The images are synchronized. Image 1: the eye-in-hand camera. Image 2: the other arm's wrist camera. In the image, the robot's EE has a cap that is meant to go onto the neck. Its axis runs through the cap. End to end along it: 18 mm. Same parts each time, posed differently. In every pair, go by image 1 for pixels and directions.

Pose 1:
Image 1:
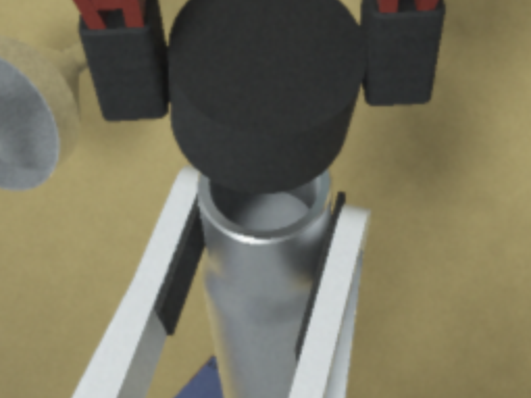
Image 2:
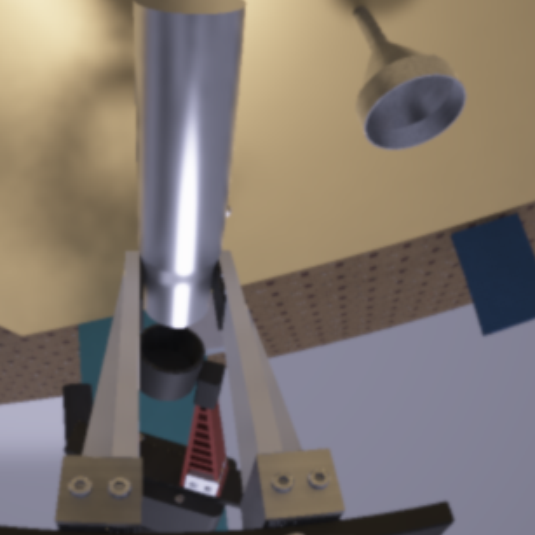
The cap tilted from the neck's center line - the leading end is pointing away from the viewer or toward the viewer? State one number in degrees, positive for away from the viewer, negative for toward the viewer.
+7
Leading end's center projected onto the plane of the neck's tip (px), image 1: [265, 193]

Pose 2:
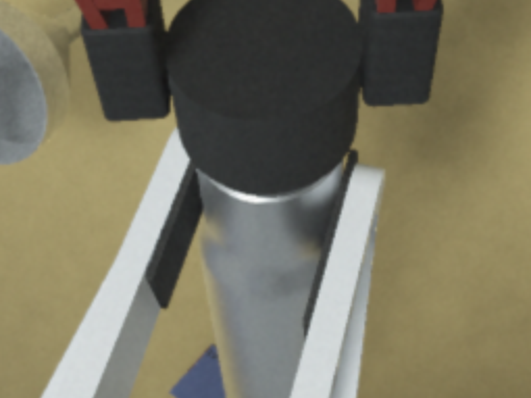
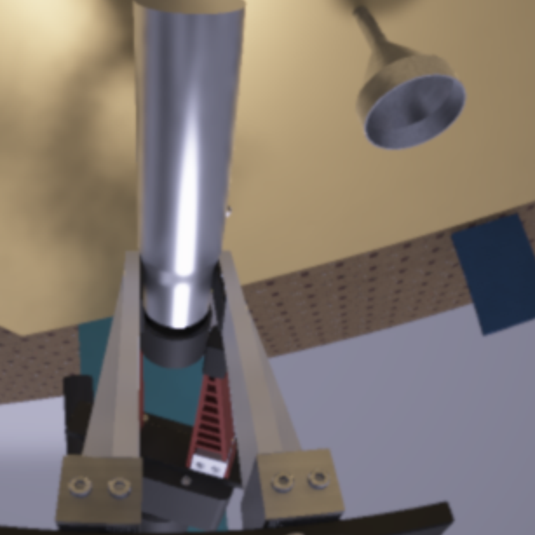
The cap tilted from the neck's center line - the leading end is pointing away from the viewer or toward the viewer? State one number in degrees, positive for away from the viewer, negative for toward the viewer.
0
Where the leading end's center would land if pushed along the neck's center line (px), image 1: [268, 135]
